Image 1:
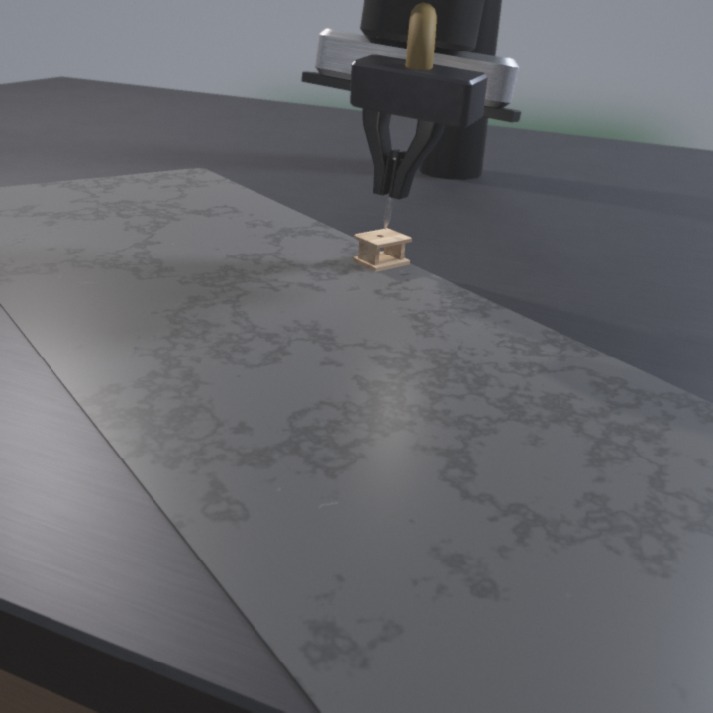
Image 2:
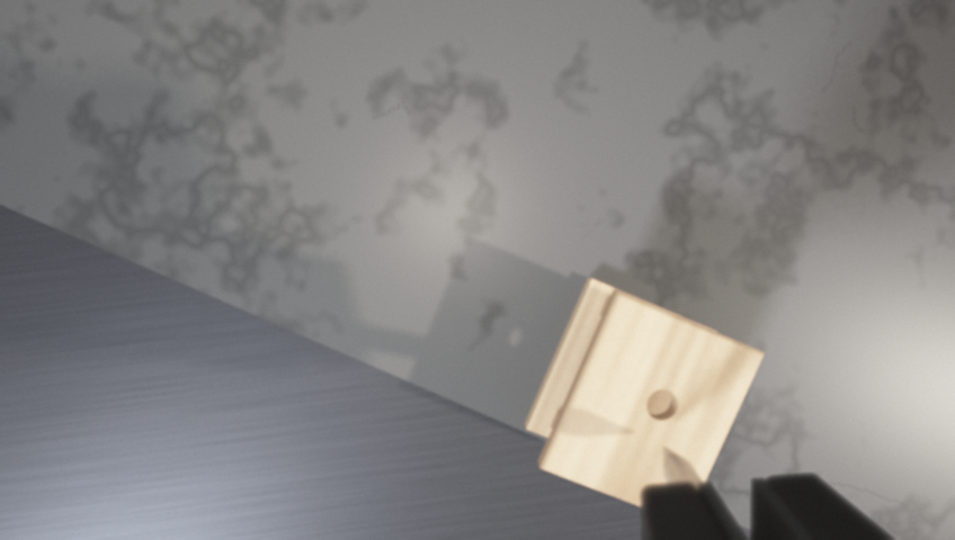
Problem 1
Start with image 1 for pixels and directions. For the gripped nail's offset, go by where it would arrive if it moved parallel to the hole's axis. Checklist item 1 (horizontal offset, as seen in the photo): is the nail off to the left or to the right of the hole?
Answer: Right
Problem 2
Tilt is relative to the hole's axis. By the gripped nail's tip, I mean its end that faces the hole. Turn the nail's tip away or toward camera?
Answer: away
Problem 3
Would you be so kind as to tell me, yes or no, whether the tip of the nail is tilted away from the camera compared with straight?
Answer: No
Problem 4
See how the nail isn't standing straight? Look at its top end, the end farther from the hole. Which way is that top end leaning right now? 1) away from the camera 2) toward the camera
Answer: 1
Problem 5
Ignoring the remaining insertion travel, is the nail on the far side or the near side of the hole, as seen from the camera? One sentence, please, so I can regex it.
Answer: It is on the far side.
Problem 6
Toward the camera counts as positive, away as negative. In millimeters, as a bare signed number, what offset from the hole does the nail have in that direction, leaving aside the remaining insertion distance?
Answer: -4.2
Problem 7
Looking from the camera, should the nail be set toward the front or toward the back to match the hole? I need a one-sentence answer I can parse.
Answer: It should be set toward the front.
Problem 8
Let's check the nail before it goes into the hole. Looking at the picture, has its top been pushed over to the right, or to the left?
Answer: Right
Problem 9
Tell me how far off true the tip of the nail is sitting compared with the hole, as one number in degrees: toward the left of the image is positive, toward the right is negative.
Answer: 6°
